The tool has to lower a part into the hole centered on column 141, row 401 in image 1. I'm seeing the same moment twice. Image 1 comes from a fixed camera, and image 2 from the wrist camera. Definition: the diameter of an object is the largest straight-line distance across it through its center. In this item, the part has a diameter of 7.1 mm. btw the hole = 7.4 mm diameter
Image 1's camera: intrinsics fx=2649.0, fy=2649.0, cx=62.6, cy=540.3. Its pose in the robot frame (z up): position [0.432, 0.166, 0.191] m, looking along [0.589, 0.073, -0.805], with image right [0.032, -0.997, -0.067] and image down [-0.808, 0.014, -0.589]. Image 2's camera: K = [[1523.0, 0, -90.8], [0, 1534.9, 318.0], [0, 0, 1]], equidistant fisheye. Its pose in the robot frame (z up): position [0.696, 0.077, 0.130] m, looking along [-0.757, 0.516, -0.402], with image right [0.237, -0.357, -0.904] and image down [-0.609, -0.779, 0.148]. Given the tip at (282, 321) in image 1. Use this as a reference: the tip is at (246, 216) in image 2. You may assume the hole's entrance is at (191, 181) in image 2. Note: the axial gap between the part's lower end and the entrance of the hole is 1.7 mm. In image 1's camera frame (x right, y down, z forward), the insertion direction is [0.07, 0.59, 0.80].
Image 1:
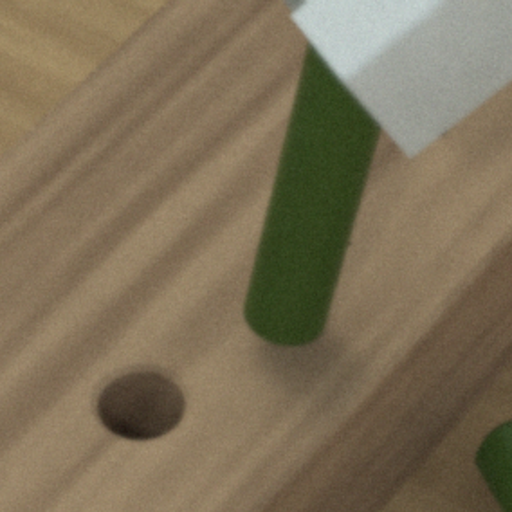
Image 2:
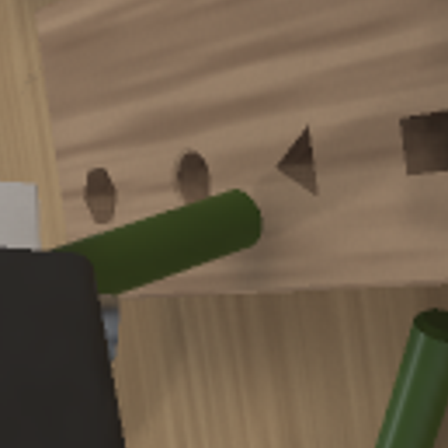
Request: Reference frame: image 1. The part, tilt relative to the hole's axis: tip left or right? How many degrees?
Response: 10° left
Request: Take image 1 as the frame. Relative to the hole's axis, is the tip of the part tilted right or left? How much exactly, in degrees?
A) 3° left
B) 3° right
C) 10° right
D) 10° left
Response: D
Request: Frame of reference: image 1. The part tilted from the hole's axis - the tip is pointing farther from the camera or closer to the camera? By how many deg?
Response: 0°
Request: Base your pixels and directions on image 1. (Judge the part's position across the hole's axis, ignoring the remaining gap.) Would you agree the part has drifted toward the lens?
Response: No
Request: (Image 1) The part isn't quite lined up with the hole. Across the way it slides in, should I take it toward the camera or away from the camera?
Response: toward
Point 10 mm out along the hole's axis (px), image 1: (135, 323)
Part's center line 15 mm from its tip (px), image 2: (153, 248)
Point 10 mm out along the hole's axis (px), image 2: (124, 189)
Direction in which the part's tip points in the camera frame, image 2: [0.83, -0.28, 0.49]
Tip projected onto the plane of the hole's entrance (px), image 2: (257, 215)
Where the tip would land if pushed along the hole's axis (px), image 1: (282, 334)
